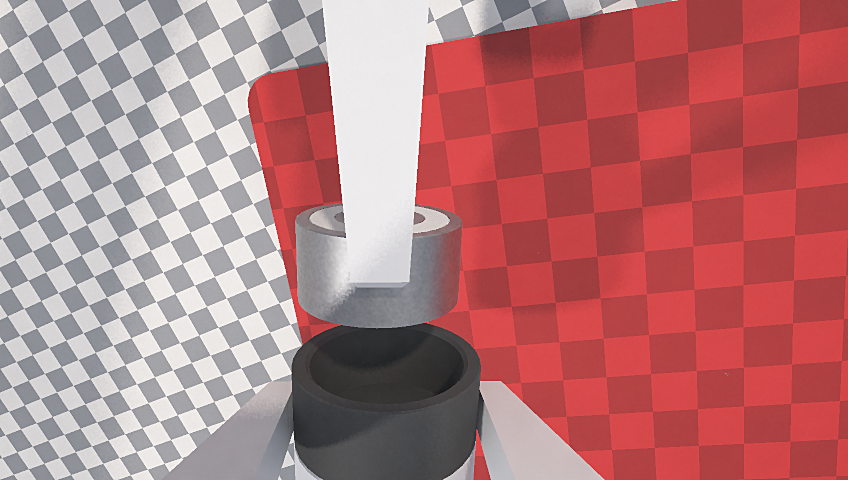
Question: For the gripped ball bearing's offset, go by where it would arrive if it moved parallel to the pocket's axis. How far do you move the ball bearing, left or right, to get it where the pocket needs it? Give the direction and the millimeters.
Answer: 2 mm right
